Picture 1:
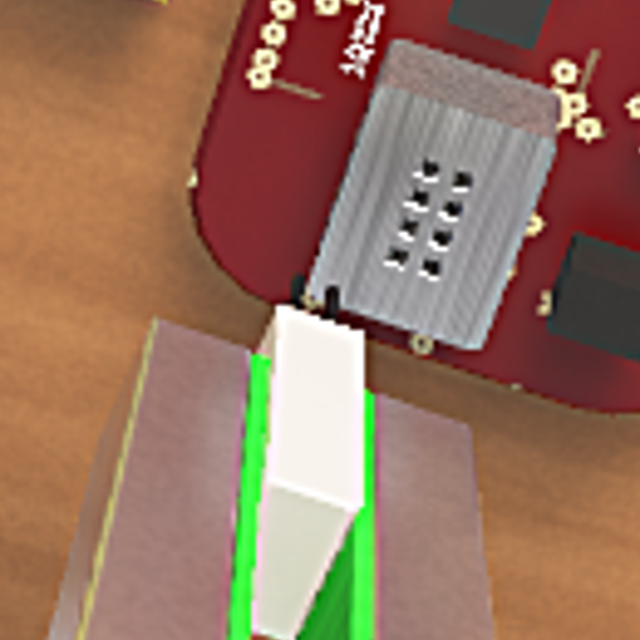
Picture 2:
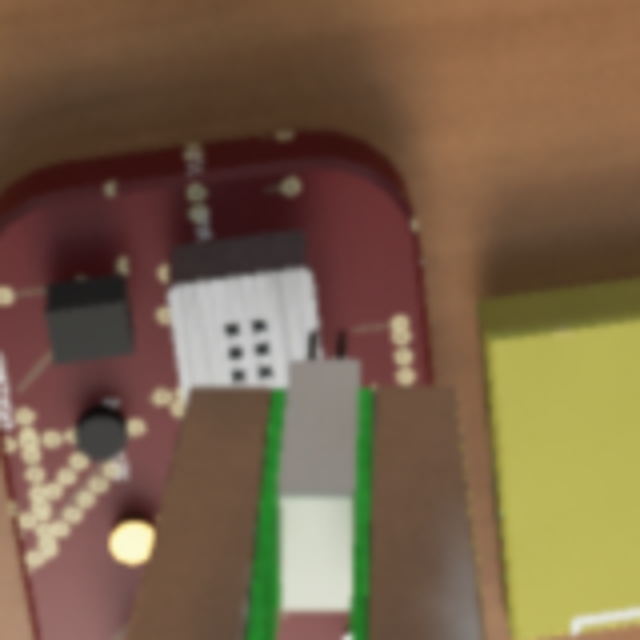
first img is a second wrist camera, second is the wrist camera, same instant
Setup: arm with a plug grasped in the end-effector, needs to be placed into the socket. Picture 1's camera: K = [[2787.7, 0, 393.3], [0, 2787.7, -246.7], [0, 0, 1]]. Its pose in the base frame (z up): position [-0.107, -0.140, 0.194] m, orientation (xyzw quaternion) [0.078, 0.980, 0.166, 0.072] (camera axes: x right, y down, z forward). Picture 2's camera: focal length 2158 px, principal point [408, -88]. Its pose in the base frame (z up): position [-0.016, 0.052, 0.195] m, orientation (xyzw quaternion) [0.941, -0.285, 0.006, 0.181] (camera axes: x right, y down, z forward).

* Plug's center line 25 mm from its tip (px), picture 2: [317, 546]
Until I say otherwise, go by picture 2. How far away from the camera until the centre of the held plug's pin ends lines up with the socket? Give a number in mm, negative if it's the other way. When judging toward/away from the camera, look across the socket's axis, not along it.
5.1
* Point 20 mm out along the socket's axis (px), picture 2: [261, 485]
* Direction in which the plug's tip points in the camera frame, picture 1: [0.00, -0.36, 0.93]
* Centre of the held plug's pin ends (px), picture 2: [328, 370]
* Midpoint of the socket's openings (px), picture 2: [250, 362]
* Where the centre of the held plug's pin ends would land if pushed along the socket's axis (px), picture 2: [318, 306]
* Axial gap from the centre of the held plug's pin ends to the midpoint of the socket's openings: 11.3 mm
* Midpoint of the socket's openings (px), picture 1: [429, 220]
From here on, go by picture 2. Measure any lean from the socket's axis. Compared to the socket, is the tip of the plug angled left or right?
Right.
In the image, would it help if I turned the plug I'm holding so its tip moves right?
No
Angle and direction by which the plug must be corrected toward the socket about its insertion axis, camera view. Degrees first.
5° counterclockwise
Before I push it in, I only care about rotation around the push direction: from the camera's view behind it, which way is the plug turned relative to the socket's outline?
Clockwise
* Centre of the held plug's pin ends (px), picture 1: [294, 328]
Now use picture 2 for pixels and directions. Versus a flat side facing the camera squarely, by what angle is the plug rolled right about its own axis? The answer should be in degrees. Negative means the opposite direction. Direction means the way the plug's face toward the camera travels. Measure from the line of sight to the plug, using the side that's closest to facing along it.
-4
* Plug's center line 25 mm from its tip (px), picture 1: [281, 554]
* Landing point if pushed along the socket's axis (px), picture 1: [317, 246]
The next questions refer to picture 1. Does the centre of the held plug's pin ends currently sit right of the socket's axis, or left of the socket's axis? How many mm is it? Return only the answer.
Left, 7.5 mm
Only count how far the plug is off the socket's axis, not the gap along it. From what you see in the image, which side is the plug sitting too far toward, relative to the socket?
The left
